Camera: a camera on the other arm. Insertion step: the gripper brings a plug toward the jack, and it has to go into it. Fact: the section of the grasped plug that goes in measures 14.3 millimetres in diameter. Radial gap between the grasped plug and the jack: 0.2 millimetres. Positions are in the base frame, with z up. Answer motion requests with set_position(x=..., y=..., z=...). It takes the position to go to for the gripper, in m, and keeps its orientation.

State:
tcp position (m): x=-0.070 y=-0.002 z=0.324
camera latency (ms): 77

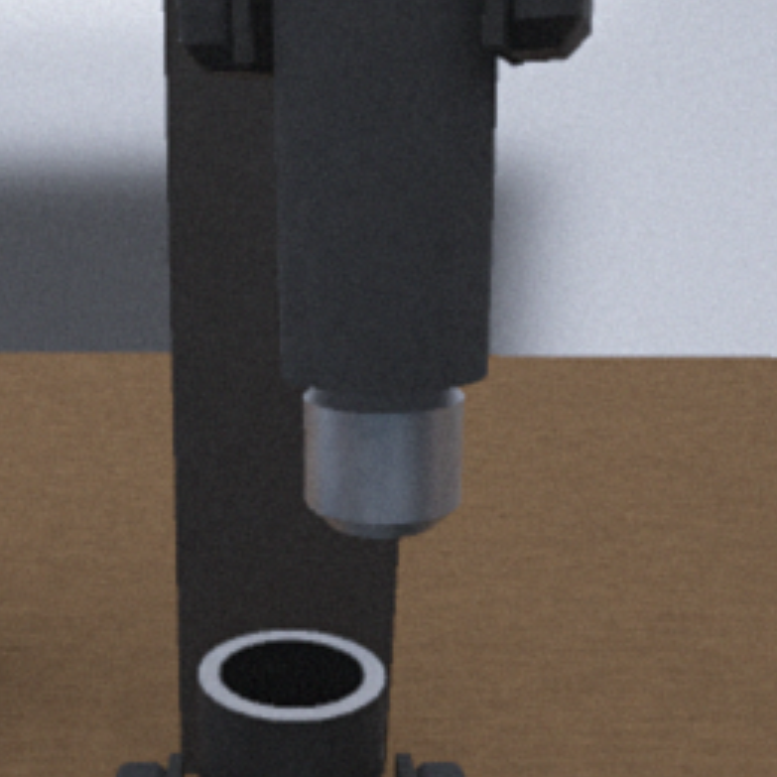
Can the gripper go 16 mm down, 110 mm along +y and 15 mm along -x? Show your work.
Now at x=-0.070 y=-0.002 z=0.324
Move by x=-0.015 y=0.110 z=-0.016
x: -0.070 - 0.015 = -0.085
y: -0.002 + 0.110 = 0.108
z: 0.324 - 0.016 = 0.308
=> set_position(x=-0.085, y=0.108, z=0.308)
